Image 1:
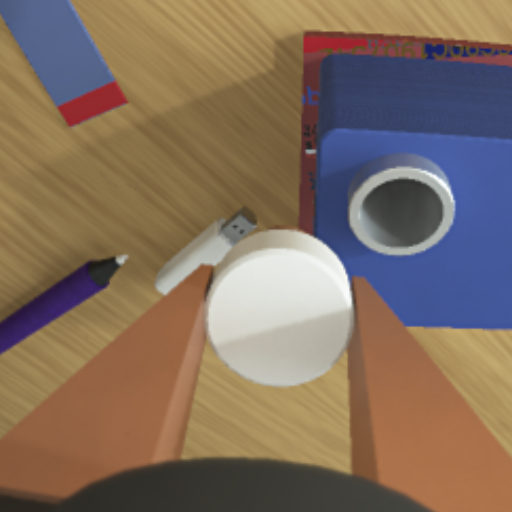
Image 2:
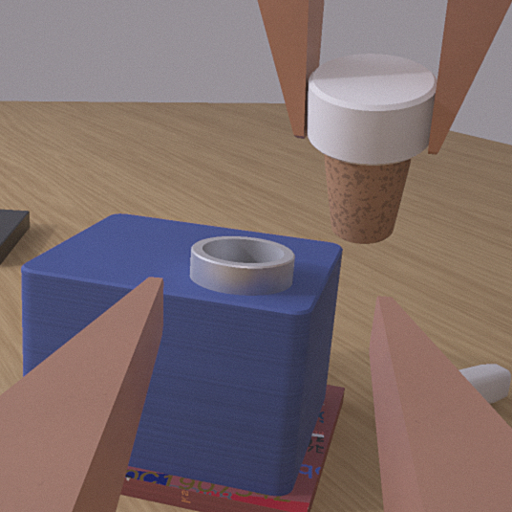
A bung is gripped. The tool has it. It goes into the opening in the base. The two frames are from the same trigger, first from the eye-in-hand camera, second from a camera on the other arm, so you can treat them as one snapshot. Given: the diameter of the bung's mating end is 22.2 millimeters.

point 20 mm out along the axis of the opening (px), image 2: (248, 179)
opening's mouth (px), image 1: (401, 214)
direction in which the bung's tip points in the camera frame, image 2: [0.03, 0.78, 0.62]
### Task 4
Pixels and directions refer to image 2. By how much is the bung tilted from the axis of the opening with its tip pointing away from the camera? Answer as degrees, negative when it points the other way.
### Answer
19.9
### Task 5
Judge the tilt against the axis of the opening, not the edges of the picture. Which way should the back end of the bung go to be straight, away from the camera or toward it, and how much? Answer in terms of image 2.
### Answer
Away from the camera, 19.9 degrees.
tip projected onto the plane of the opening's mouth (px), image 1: (285, 235)
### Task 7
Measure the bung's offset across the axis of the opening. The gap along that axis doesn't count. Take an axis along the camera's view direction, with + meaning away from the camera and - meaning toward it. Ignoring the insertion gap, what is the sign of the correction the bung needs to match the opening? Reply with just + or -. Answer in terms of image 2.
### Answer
-
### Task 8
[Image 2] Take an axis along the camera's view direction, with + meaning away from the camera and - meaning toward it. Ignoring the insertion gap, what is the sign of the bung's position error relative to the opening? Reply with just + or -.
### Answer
+
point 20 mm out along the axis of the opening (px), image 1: (408, 261)
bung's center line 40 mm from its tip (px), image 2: (372, 90)
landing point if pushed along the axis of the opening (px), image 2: (358, 257)
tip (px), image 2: (362, 225)
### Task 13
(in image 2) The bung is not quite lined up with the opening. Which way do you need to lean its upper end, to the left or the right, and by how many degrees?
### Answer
To the right, 4.0°
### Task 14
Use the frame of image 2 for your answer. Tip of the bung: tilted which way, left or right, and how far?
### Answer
4.0° to the right
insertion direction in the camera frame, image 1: [0.08, -0.64, 0.77]
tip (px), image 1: (283, 256)
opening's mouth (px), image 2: (243, 250)
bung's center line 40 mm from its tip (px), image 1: (279, 316)
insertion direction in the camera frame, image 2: [-0.07, 0.94, 0.33]
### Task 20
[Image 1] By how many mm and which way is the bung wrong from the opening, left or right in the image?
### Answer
31.7 mm left
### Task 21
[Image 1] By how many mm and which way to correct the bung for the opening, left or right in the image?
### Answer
31.7 mm right
